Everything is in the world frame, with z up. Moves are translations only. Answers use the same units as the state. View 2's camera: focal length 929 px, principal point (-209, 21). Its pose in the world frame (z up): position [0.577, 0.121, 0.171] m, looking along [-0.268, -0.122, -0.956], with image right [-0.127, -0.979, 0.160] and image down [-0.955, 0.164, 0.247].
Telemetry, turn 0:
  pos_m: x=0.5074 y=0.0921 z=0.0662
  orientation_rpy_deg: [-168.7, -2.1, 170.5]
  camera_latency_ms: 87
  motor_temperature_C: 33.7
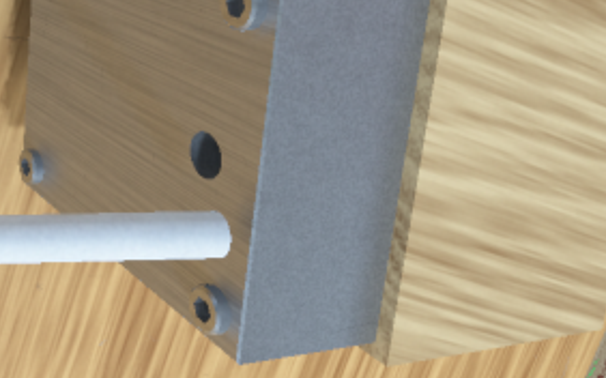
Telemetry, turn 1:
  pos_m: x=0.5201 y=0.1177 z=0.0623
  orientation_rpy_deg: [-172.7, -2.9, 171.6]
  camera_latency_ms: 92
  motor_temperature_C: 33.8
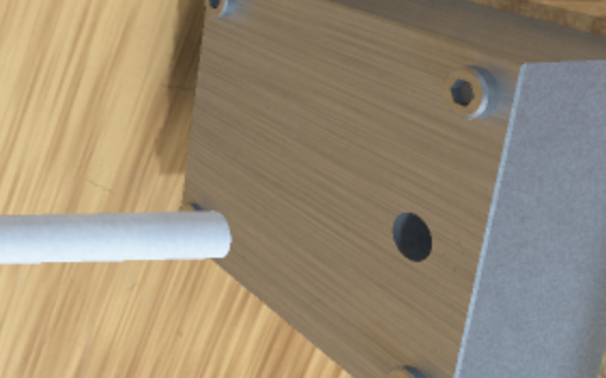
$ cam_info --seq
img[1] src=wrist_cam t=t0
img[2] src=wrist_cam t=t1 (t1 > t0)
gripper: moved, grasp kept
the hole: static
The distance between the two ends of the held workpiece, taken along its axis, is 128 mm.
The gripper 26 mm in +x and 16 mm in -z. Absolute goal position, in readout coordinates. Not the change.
x=0.5461 y=0.1177 z=0.0463
